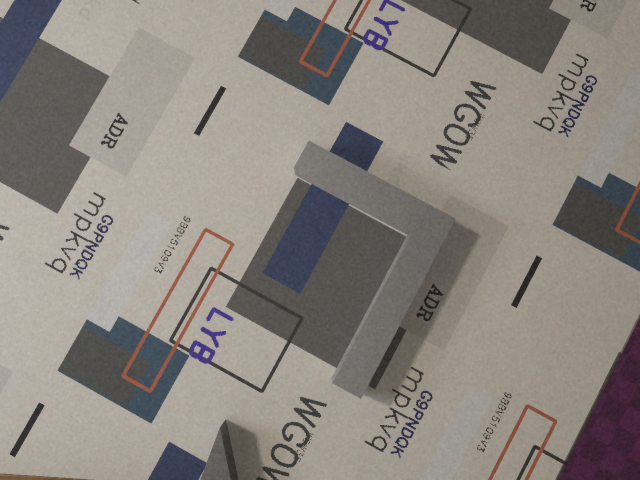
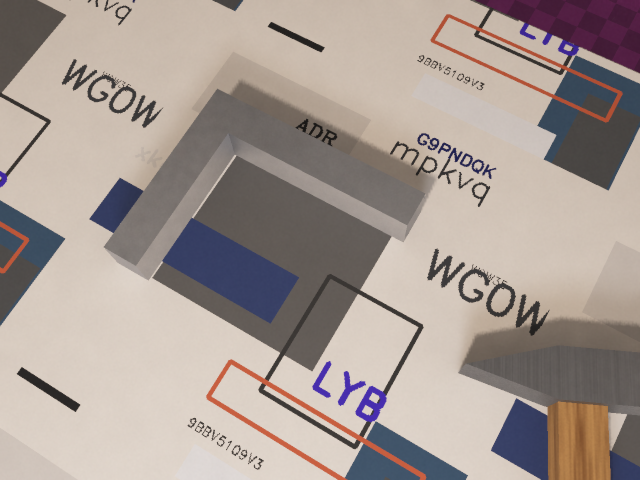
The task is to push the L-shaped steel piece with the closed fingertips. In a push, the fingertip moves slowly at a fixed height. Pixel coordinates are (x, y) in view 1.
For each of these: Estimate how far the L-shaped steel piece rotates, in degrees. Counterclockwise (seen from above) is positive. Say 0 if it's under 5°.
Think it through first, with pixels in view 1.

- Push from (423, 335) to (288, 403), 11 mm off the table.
Center of mass: (378, 254)
Looking along the push, its line passes 49 mm left of the center of mass.
Pushing on the left turns it clockwise.
Answer: -21
